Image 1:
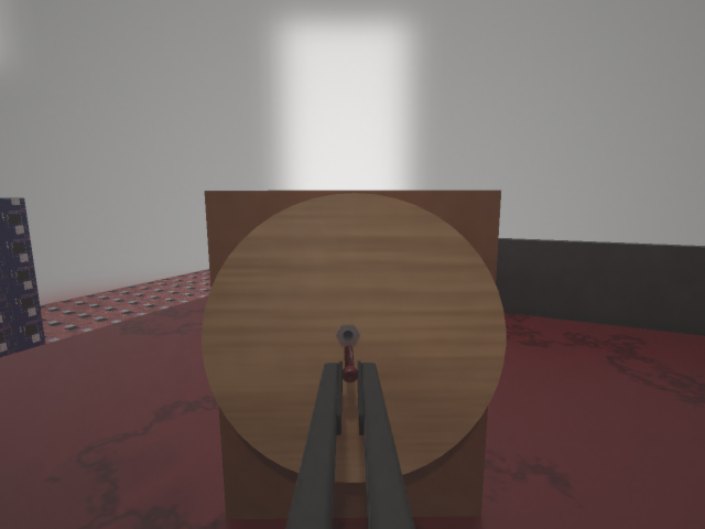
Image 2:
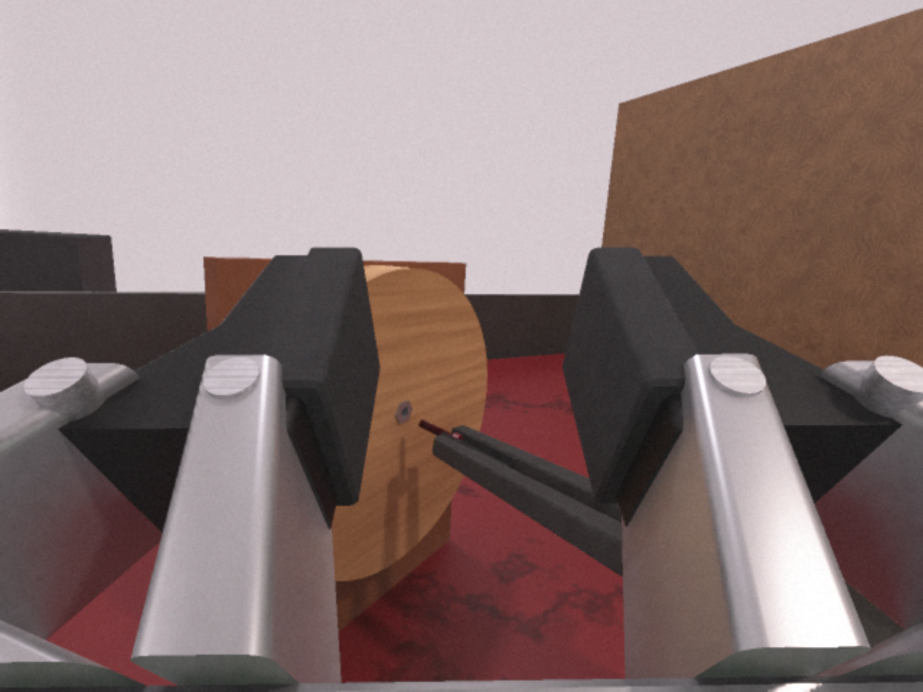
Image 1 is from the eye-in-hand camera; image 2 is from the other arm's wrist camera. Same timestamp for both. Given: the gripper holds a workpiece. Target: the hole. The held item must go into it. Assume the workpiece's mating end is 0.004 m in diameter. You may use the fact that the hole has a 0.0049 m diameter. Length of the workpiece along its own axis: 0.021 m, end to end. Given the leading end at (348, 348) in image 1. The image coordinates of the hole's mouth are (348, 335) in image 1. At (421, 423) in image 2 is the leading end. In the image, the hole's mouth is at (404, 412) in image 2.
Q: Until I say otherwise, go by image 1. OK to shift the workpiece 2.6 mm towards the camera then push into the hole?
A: No. Swing the workpiece's tail end 9° towards the camera, pivoting on its leading end. Then make that move, and push it straight in.
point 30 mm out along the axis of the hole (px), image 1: (348, 362)
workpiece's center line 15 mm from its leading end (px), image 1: (349, 367)
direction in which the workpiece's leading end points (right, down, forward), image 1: [-0.04, -0.31, 0.95]
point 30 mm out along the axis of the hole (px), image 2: (457, 429)
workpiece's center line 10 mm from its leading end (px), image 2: (438, 431)
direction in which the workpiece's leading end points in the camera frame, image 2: [-0.82, -0.31, 0.48]
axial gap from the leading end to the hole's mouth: 9.8 mm
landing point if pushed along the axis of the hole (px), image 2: (404, 417)
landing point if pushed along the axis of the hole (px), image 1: (348, 340)
